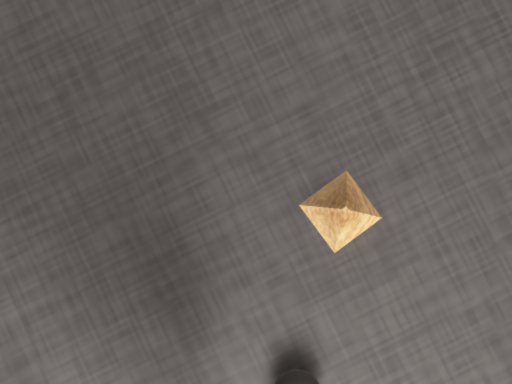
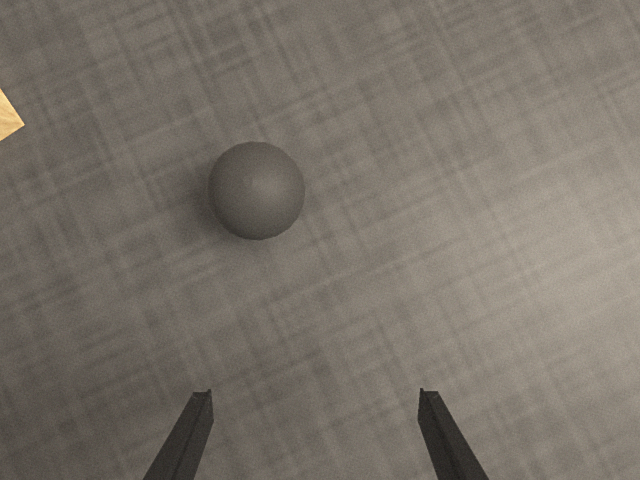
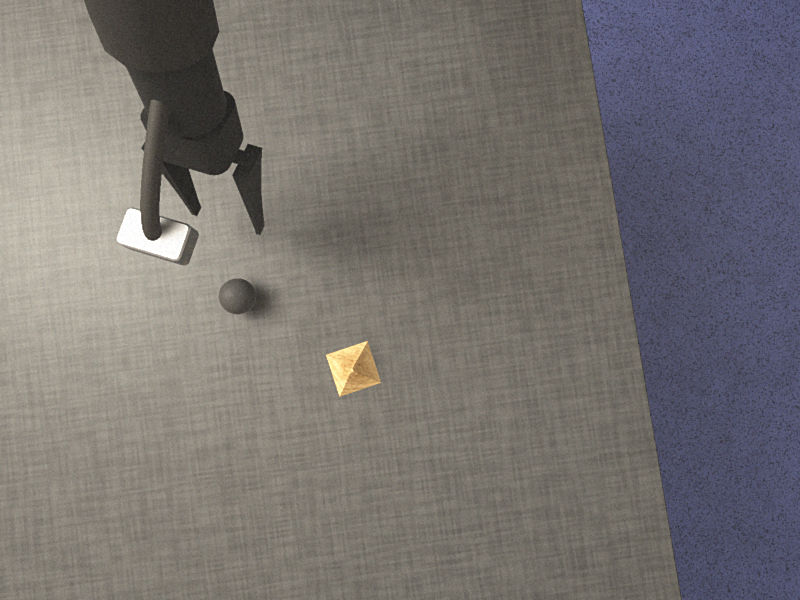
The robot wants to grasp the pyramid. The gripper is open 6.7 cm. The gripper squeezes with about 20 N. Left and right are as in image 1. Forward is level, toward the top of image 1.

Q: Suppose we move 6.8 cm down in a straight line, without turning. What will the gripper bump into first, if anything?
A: The table
